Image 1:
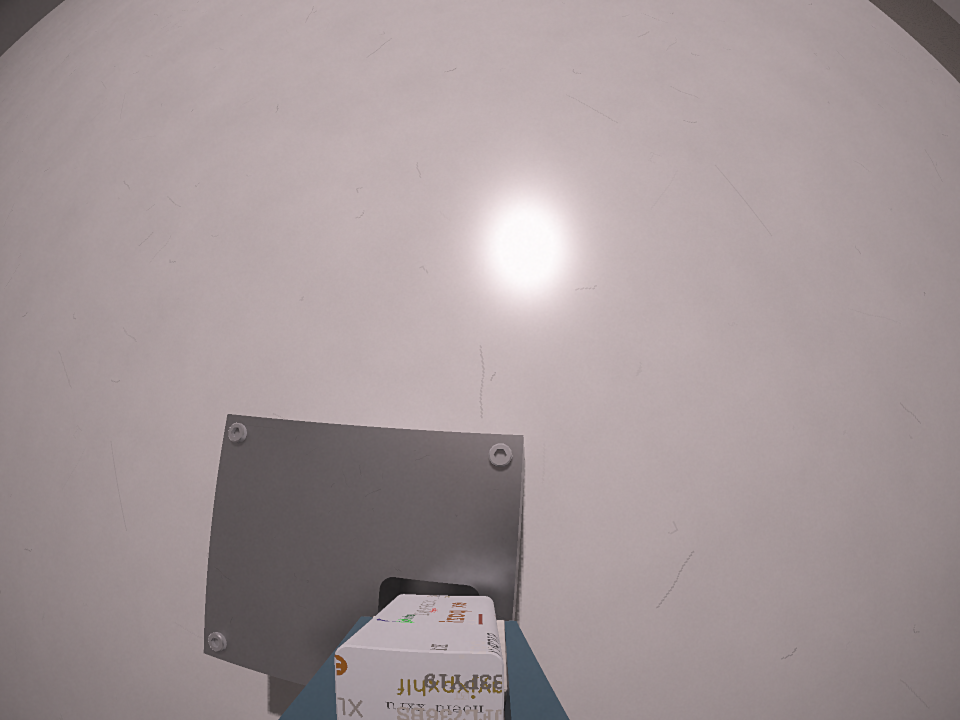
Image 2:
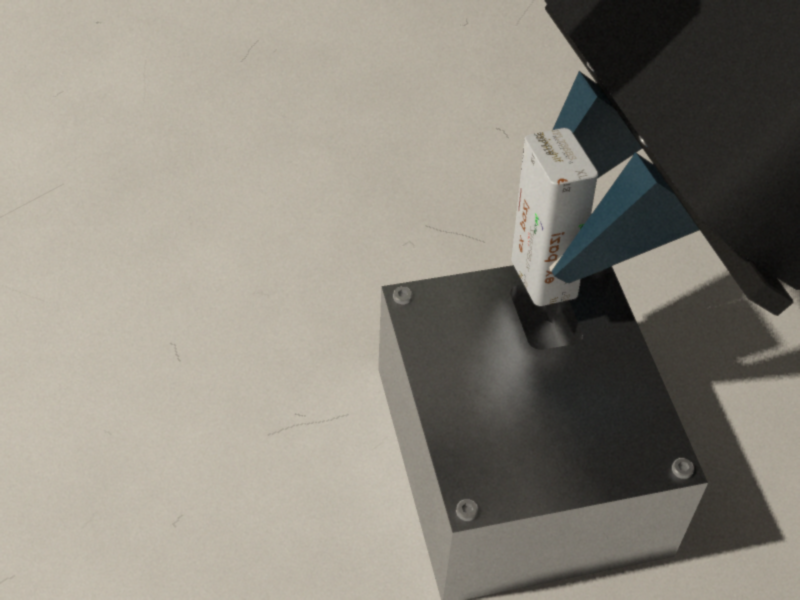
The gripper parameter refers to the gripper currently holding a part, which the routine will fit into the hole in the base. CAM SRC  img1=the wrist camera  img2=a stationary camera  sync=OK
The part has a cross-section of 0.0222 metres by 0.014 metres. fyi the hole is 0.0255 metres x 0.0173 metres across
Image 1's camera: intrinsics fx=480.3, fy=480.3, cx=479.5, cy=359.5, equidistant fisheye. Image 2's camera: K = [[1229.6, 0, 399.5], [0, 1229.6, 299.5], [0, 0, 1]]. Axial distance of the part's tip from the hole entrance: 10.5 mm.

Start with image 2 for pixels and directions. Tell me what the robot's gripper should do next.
Swing the part's back end 2° right and 5° to the near side, pivoting on its tip. Turn it 4° clockwise, as seen from its back end. Shift the part 3 mm right and 5 mm to the near side. Then push it straight in.
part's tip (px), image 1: (444, 624)
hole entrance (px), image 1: (427, 614)
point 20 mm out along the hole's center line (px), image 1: (407, 631)
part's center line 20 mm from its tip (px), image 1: (436, 647)
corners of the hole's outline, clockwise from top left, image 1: (380, 575), (481, 586), (476, 652), (376, 639)
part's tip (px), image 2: (544, 277)
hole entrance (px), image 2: (546, 313)
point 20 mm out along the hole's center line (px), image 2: (554, 272)
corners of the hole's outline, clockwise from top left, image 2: (507, 286), (560, 278), (586, 342), (531, 351)
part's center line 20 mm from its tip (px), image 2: (550, 229)
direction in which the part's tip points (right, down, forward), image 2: [-0.01, 0.69, 0.72]
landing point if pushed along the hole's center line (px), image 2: (539, 299)
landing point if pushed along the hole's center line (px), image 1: (451, 616)
